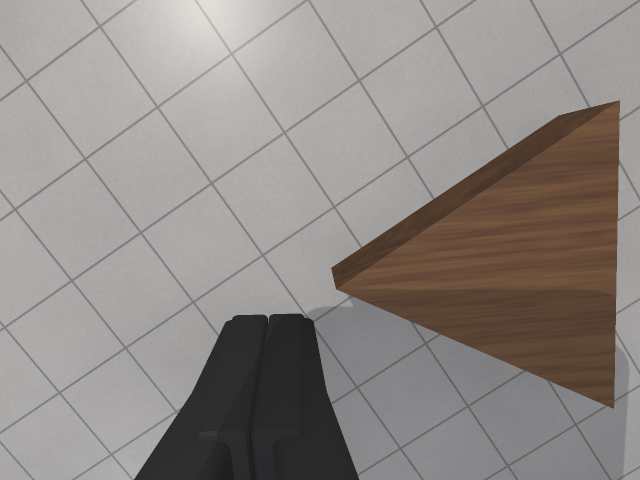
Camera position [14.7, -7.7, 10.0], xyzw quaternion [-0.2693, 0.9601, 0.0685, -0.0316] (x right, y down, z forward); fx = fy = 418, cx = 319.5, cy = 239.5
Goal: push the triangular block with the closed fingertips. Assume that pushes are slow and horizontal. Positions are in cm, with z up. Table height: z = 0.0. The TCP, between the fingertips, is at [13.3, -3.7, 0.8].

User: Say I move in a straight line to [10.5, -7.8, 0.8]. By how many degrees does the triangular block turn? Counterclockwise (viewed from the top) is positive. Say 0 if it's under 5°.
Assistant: -30

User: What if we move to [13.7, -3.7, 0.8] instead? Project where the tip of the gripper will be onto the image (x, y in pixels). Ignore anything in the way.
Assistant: [257, 351]
